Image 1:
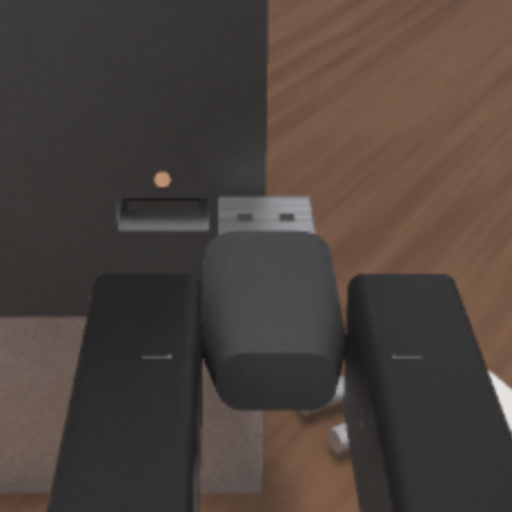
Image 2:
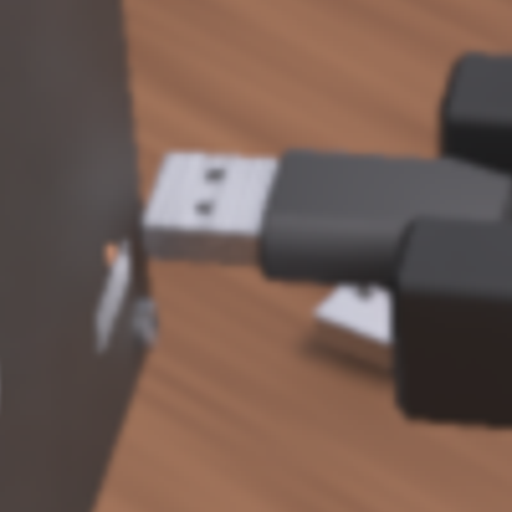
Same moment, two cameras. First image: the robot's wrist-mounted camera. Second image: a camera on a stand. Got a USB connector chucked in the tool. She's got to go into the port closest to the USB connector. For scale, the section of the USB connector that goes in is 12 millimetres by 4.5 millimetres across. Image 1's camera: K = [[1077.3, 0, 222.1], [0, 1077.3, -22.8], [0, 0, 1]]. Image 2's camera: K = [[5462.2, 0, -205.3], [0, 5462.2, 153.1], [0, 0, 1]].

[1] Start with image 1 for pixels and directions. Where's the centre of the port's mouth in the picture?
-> [163, 214]
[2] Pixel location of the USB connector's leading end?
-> [263, 211]
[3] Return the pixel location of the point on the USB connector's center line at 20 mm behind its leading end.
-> [270, 297]
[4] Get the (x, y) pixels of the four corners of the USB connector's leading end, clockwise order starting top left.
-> [218, 196], [310, 196], [309, 226], [218, 226]
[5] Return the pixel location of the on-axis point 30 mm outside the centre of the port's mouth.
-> [148, 353]
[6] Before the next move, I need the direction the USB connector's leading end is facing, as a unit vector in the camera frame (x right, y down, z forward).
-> [0.00, -0.28, 0.96]
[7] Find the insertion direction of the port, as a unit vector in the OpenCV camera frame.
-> [0.00, -0.28, 0.96]
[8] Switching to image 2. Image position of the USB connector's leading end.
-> [154, 205]
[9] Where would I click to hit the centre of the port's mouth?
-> [113, 296]
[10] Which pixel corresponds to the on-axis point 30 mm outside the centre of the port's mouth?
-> [417, 320]
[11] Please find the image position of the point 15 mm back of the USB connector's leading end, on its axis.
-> [303, 216]
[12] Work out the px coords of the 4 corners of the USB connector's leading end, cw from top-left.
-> [165, 150], [169, 186], [143, 260], [139, 224]
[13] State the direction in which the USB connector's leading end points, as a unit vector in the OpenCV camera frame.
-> [-0.96, -0.07, 0.28]
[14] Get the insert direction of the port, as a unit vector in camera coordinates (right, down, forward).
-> [-0.96, -0.07, 0.28]
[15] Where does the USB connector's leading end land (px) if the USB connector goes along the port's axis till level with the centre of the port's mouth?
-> [141, 204]
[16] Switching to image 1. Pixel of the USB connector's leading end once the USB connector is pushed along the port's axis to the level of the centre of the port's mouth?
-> [263, 206]
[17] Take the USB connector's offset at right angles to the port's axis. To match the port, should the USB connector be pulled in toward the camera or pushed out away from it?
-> Pushed out
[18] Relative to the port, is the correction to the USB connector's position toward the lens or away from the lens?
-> Away from the lens
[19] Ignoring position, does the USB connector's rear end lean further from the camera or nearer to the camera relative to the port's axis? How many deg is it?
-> 0°
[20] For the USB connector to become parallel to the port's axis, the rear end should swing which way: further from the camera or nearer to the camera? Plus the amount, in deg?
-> 0°
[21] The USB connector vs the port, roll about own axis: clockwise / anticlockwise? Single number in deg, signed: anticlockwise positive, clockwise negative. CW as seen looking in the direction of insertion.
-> 0
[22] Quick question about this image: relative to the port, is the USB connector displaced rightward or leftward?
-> It's displaced rightward.
